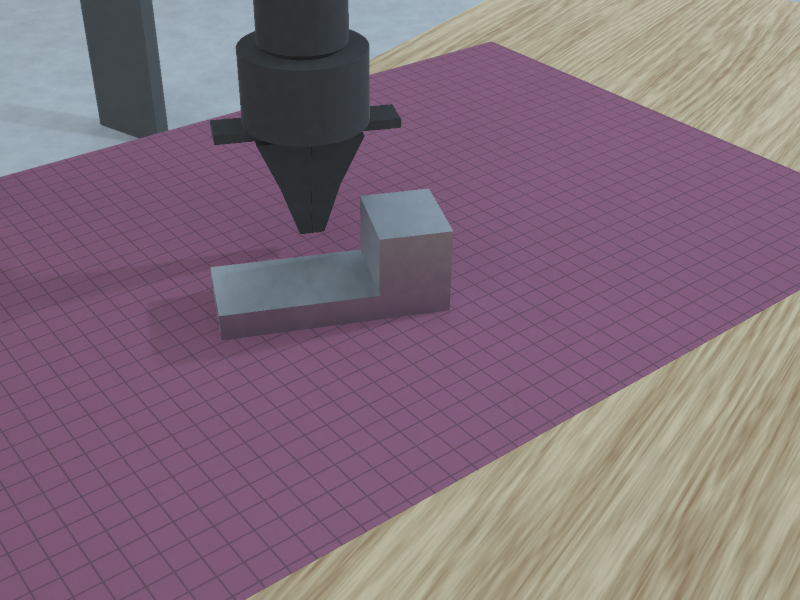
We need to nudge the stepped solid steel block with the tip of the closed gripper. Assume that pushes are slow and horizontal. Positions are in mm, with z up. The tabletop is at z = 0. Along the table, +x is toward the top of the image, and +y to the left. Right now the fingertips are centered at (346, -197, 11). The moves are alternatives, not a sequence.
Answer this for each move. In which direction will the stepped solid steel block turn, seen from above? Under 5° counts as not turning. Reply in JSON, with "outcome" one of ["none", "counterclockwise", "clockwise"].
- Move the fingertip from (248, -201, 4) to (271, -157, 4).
{"outcome": "clockwise"}
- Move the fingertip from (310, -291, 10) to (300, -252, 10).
{"outcome": "none"}
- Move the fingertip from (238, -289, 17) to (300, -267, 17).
{"outcome": "counterclockwise"}
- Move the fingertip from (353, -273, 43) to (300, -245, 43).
{"outcome": "clockwise"}
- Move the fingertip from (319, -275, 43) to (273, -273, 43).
{"outcome": "clockwise"}
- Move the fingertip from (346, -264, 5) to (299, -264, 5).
{"outcome": "clockwise"}
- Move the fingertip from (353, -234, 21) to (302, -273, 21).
{"outcome": "clockwise"}
